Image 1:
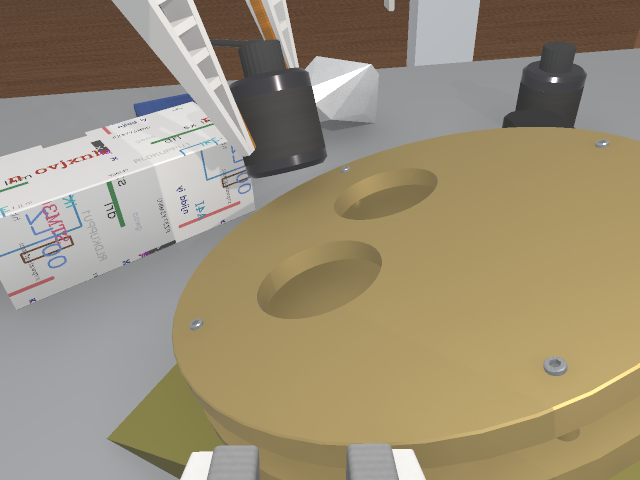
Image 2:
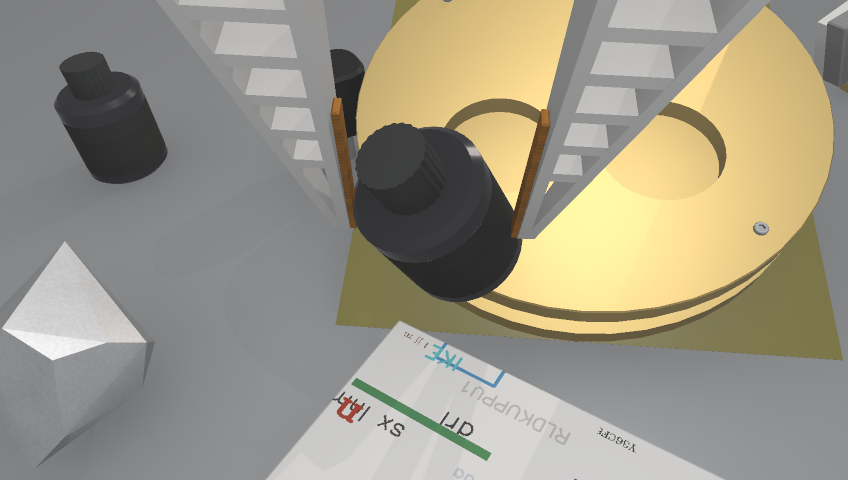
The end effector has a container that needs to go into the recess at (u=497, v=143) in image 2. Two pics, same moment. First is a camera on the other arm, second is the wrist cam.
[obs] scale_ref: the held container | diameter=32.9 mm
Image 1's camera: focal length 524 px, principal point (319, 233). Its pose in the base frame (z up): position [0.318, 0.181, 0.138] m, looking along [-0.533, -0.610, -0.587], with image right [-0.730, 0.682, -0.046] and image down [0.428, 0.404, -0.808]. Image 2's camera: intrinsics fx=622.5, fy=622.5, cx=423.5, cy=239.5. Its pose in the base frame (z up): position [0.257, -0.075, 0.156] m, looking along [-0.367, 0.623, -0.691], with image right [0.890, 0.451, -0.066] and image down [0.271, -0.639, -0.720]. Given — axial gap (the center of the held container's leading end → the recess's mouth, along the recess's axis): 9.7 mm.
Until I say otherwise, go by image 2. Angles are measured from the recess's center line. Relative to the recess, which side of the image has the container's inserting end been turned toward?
Right
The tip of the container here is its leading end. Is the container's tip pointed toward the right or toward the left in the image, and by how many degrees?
Toward the right, 17°
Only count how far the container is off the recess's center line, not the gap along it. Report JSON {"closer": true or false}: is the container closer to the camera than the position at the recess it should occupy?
{"closer": true}
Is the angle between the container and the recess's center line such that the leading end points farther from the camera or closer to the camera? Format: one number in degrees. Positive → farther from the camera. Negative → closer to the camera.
+2
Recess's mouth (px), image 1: (384, 192)
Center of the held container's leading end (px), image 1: (288, 169)
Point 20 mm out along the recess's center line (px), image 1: (369, 140)
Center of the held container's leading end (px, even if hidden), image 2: (465, 247)
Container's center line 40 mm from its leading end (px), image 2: (406, 175)
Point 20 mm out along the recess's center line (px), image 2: (497, 102)
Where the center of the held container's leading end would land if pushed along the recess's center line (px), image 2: (467, 263)
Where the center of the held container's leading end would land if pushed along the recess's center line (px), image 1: (296, 191)
